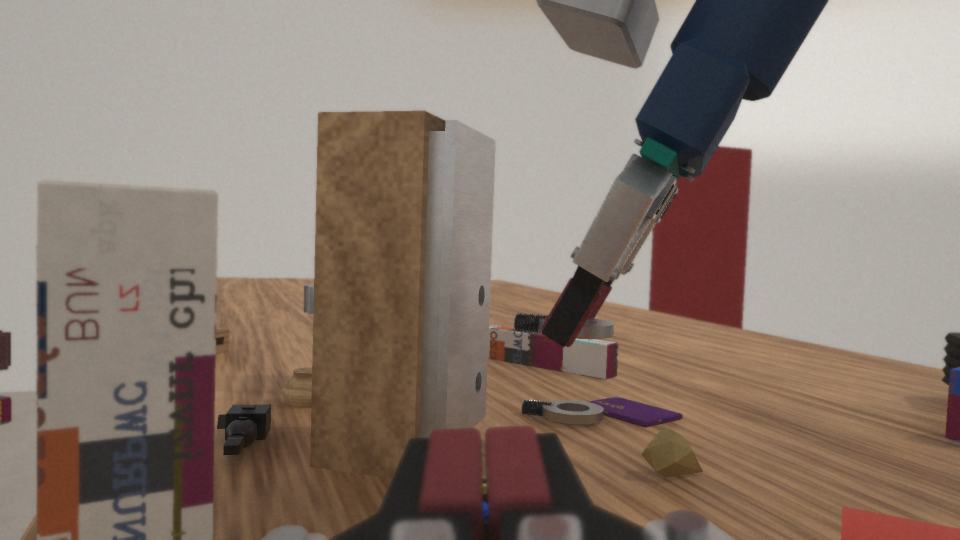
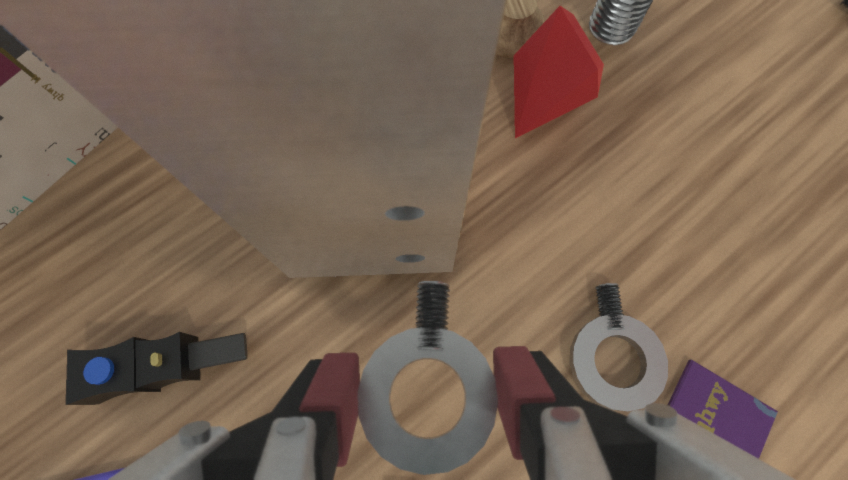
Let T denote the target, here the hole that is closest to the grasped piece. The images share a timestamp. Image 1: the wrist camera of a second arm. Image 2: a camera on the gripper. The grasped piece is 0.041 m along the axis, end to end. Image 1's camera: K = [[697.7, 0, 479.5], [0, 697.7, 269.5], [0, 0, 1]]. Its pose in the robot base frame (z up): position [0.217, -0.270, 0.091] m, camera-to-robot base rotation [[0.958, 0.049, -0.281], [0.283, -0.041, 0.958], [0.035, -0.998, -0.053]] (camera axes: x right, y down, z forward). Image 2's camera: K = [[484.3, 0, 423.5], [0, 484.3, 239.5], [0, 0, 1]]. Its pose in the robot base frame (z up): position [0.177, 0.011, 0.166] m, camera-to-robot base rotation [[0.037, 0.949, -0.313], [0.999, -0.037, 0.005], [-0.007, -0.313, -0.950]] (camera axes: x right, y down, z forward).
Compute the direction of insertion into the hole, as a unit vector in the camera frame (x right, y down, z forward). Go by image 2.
[-0.04, -0.95, 0.31]
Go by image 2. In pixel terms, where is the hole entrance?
[404, 213]
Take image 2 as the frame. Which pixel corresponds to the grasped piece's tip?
[433, 284]
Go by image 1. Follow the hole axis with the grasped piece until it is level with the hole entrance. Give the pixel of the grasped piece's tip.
[484, 319]
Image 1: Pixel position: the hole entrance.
[481, 295]
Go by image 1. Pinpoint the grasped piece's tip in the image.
[516, 322]
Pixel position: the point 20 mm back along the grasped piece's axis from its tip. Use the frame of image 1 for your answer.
[563, 326]
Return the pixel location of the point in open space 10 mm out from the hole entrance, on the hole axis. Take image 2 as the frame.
[405, 256]
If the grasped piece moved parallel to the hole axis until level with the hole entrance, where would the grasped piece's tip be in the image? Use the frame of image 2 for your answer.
[431, 228]
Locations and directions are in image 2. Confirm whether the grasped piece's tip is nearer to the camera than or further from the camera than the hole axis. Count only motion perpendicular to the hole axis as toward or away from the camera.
Further
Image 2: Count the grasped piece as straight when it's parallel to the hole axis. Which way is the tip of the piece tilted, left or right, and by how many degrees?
Right, 6 degrees
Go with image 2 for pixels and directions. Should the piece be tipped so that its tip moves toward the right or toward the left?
Its tip should move toward the left.
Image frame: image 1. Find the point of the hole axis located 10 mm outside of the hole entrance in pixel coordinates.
[504, 297]
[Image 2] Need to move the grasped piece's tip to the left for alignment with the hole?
Yes
